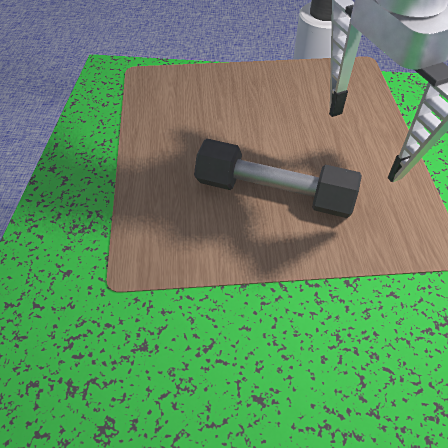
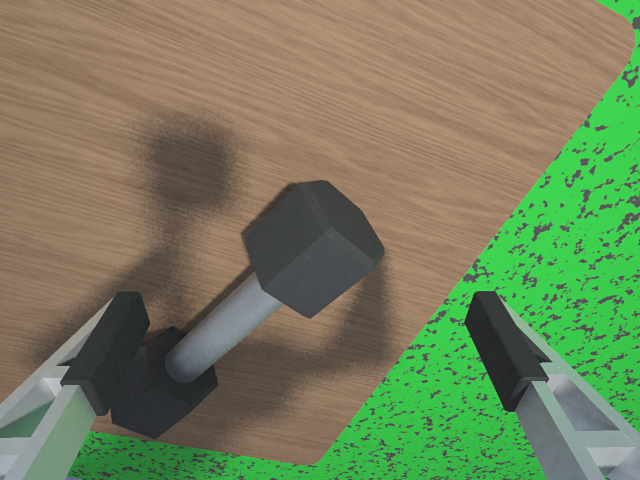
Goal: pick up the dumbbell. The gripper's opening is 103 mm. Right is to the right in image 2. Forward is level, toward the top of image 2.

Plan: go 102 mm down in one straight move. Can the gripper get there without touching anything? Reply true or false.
false
